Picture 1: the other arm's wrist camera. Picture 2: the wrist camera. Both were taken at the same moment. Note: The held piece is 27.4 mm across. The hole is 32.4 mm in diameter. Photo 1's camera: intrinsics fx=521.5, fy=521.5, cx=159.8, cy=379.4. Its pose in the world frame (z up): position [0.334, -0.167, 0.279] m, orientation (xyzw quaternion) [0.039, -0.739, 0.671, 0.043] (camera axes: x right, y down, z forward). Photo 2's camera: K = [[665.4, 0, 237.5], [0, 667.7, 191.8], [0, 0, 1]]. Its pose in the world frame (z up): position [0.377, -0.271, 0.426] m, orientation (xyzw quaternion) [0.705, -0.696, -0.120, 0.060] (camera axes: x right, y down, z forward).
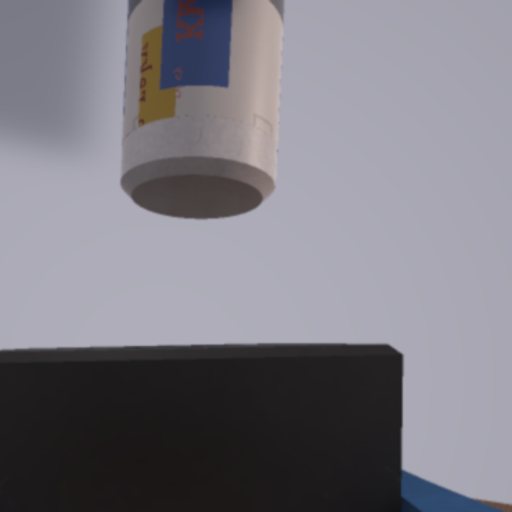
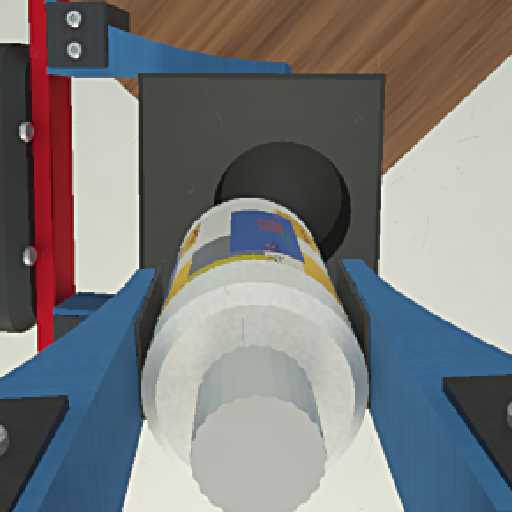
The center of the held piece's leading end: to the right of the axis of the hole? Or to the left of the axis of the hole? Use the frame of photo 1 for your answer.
right
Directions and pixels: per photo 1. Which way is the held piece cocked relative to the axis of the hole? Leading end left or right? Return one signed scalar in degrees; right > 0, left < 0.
-4
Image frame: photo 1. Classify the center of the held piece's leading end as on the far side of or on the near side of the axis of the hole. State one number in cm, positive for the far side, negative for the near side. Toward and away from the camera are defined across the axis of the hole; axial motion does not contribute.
-0.63
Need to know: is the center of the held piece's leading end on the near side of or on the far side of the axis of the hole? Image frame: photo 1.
near side
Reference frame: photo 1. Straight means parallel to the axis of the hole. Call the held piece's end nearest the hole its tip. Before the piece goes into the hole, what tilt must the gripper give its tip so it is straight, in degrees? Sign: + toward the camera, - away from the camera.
-4°
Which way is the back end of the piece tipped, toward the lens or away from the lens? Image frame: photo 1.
Away from the lens
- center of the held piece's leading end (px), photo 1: x=196, y=199
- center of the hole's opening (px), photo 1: x=159, y=346
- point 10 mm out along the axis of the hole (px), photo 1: x=158, y=294
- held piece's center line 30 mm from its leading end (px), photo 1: x=204, y=30
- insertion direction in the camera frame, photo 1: [0.02, 1.00, 0.07]
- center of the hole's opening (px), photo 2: x=281, y=210
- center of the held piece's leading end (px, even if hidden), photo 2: x=248, y=264
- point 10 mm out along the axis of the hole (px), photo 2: x=281, y=216
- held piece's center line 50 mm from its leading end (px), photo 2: x=254, y=381
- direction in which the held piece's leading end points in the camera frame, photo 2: [0.00, -0.18, 0.98]
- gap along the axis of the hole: 2.61 cm
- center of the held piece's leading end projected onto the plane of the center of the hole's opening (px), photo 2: x=253, y=239
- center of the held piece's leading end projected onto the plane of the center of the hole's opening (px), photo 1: x=198, y=345
